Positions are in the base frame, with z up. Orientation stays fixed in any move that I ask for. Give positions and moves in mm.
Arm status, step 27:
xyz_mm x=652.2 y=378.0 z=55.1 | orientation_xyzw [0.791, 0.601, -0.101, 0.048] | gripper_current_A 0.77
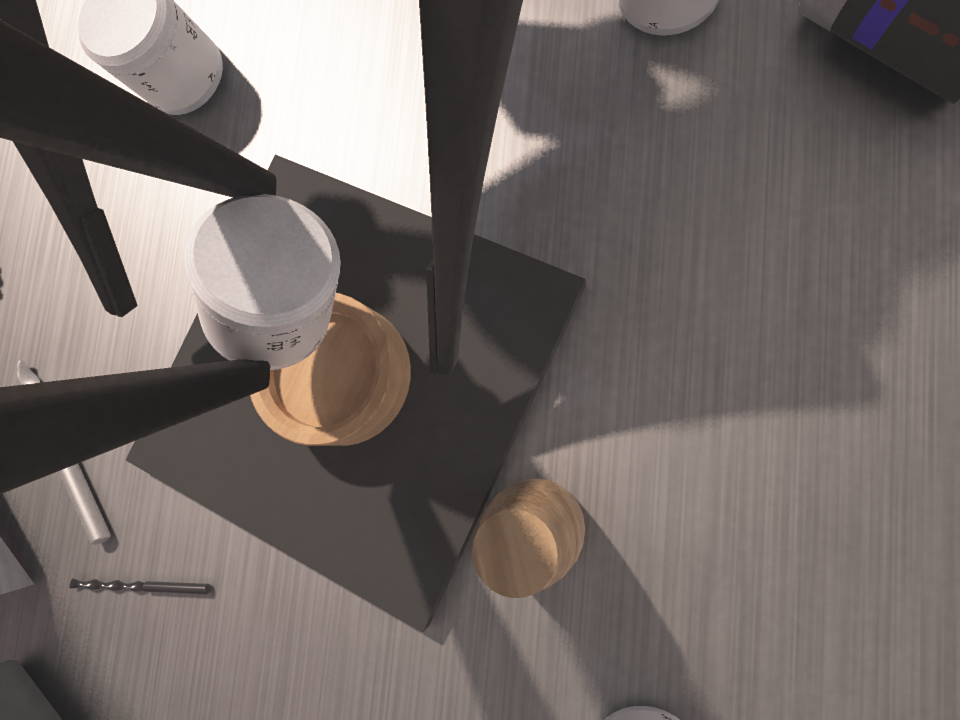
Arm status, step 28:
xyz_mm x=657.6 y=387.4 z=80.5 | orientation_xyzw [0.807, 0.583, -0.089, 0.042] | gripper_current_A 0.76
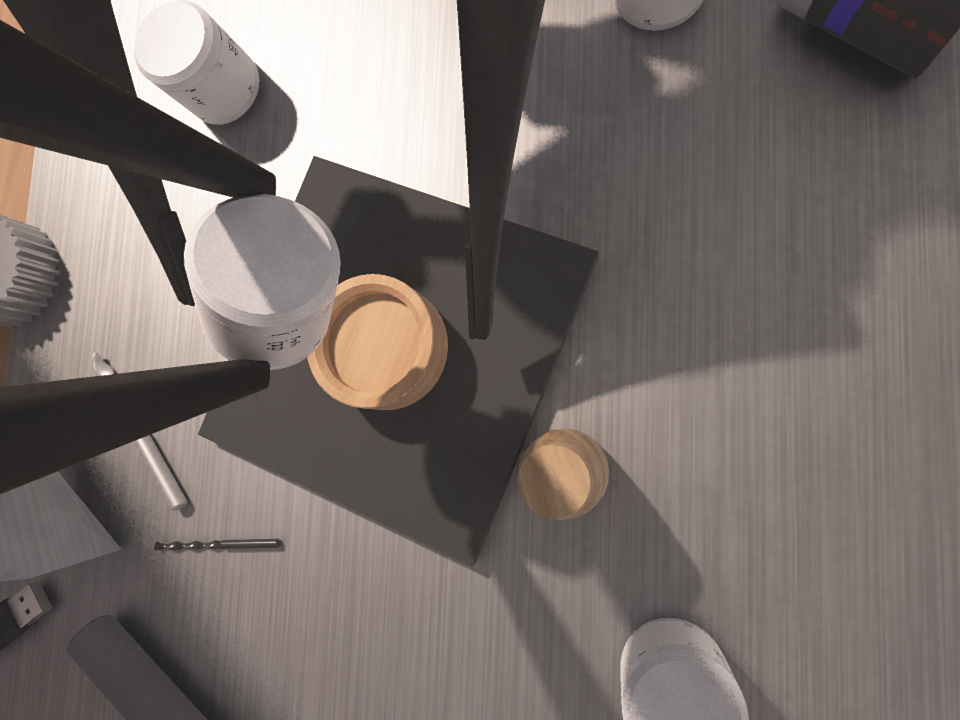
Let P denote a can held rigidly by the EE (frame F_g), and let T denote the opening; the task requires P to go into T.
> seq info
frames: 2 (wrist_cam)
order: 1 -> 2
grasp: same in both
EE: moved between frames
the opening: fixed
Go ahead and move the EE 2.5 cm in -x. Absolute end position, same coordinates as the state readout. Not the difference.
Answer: x=632.6 y=387.4 z=80.5
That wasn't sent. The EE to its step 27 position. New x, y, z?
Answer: x=652.2 y=378.0 z=55.1
